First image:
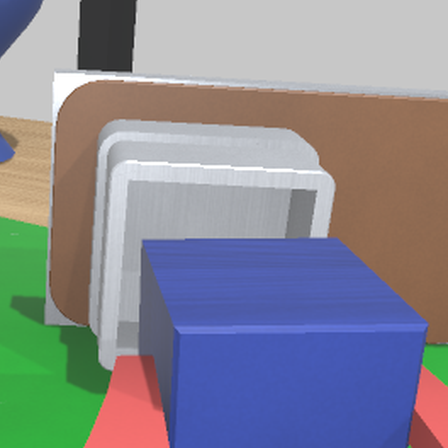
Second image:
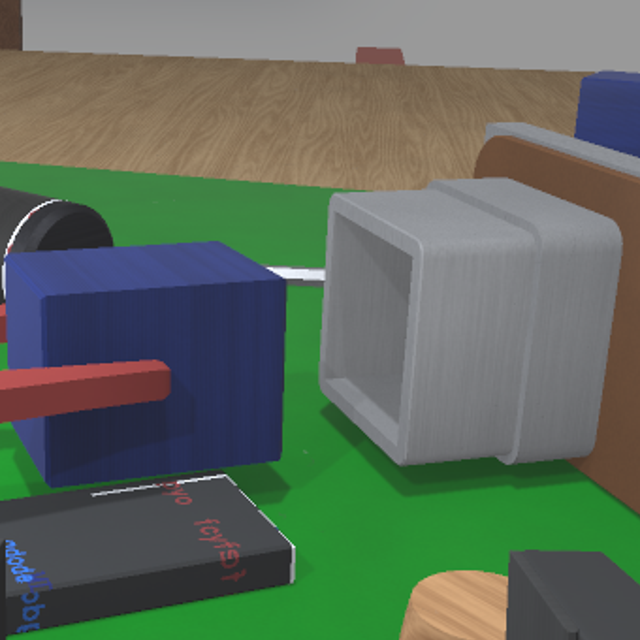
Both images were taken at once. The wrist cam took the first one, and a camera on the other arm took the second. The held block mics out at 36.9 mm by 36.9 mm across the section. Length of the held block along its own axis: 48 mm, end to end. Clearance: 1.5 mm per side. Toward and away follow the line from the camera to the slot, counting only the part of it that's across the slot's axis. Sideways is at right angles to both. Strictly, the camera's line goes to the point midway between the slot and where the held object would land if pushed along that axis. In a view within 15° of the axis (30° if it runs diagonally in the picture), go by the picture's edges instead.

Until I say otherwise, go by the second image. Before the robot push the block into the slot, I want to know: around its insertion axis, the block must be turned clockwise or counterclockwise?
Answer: Clockwise
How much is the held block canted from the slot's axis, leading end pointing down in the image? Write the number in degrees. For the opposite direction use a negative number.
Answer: -0.8
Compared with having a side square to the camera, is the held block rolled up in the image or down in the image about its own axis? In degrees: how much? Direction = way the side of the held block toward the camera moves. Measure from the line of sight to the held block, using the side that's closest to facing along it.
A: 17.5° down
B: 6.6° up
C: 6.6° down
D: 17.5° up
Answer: A
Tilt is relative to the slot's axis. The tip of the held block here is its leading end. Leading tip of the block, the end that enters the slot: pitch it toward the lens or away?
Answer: Toward the lens
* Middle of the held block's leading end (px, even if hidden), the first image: [232, 329]
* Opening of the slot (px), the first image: [212, 276]
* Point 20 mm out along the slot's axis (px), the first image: [224, 307]
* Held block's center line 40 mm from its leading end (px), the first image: [279, 420]
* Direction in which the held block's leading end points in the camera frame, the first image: [-0.05, -0.41, 0.91]
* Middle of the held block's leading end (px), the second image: [251, 345]
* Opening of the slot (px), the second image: [364, 323]
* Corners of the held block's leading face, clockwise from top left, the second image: [223, 245], [287, 281], [281, 454], [221, 399]
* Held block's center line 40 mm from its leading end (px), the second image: [62, 362]
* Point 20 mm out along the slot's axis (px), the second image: [275, 330]
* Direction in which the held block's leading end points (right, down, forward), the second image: [0.95, -0.09, 0.31]
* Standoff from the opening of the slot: 0.0255 m
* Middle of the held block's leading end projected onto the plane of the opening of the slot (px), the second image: [365, 337]
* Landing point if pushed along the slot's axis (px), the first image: [215, 288]
